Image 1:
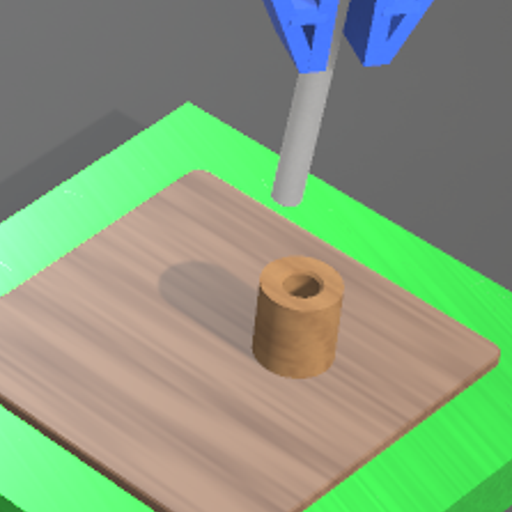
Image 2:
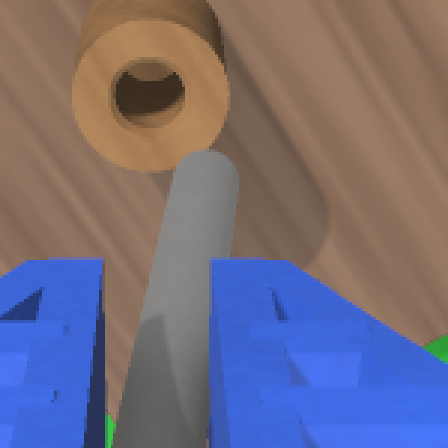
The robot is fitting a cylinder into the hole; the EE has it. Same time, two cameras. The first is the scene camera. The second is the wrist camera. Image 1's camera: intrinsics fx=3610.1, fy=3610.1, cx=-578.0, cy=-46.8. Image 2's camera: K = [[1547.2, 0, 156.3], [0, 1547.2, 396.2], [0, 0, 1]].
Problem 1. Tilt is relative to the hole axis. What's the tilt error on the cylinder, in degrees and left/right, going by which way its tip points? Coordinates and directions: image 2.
5° right
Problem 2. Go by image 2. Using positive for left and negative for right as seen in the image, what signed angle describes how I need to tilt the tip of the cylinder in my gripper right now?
5°
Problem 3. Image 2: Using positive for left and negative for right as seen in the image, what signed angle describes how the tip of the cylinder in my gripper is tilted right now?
-5°
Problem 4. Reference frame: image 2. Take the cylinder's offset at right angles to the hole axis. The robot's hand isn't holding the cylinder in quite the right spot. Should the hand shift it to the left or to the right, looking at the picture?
It should shift it to the left.
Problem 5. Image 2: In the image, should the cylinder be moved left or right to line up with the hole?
Left
